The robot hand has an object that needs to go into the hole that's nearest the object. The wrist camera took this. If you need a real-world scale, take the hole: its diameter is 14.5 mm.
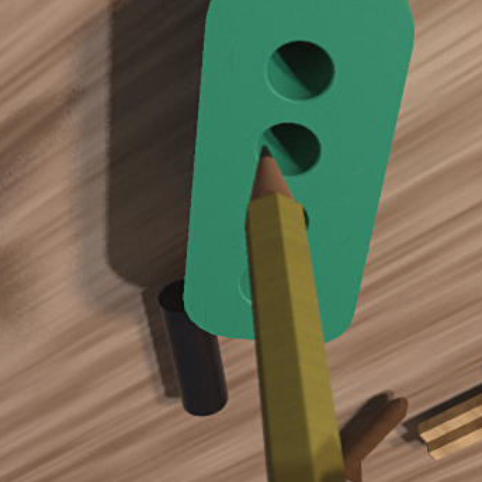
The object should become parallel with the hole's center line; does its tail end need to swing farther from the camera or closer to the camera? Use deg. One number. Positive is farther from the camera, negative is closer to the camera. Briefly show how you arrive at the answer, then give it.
If it were straight, the object would be seen about 32° from end-on
It's seen about 39° from end-on
Its tail end leans 39 - 32 = 7° farther from the camera, so its leading end points closer to the camera
=> -7

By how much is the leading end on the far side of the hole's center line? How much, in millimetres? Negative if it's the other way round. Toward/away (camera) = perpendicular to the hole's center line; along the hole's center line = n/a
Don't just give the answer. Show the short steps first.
Leading end at (264, 147), hole at (299, 72)
Gap along the axis ≈ 32.8 mm
Pushed straight in, it lands at (270, 68)
Its miss has a component of 2.6 px closer to the camera
Scale that way ≈ 4.15 px/mm
Offset = 2.6 / 4.15 = 0.6 mm
=> -0.6

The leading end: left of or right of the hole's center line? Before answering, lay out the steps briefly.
Leading end at (264, 147), hole at (299, 72)
Gap along the axis ≈ 32.8 mm
Pushed straight in, it lands at (270, 68)
Its miss has a component of 29.4 px left
Scale that way ≈ 4.61 px/mm
Offset = 29.4 / 4.61 = 6.4 mm
=> Left

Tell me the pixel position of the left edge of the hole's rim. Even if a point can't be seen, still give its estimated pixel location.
(266, 70)

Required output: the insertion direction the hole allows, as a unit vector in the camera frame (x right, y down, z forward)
[0.03, -0.57, 0.82]

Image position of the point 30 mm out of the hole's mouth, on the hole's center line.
(298, 144)

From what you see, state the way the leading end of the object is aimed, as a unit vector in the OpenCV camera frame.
[-0.08, -0.67, 0.74]
